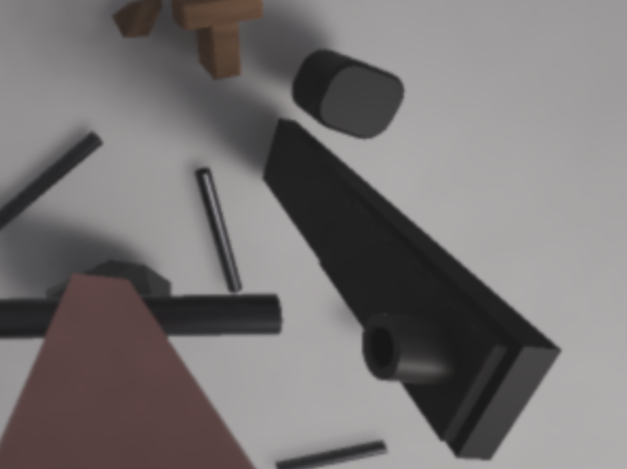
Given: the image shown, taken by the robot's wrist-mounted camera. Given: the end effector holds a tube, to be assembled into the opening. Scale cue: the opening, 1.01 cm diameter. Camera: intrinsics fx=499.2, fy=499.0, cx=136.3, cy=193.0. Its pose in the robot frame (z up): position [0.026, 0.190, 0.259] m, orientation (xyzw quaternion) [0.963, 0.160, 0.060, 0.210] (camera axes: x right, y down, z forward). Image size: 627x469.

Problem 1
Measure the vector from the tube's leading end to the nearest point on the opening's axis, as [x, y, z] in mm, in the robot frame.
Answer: [2.3, -11.9, -6.6]
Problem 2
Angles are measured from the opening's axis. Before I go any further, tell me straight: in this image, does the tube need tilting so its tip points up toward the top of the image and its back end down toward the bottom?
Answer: No
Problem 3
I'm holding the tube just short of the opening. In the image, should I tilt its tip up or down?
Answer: Down
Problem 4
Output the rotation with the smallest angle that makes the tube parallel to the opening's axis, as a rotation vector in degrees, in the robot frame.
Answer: [-1, 3, -10]
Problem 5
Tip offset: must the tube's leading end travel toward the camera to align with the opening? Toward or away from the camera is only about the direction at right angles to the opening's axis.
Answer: no
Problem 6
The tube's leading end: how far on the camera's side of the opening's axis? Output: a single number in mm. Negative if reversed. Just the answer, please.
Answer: 12.6
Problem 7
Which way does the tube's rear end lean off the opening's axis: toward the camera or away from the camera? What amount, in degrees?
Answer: away, 9°
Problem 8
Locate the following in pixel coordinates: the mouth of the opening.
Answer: (379, 346)
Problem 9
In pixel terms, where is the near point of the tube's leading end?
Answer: (282, 314)
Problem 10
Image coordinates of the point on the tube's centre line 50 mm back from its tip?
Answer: (60, 317)
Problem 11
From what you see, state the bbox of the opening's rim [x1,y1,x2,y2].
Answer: [368, 326, 391, 366]
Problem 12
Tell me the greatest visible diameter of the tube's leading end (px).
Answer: 42 px
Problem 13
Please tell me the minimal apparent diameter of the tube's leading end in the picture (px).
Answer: 10 px
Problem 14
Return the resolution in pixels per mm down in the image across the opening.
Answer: 4.0
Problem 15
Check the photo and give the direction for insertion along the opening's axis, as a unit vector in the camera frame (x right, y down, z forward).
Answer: [0.99, 0.11, 0.11]
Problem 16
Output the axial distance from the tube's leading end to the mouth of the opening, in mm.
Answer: 33.3 mm
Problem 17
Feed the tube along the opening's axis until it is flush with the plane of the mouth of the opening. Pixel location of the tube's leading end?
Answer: (410, 326)
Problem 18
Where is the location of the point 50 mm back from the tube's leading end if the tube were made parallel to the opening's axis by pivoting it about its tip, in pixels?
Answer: (59, 293)
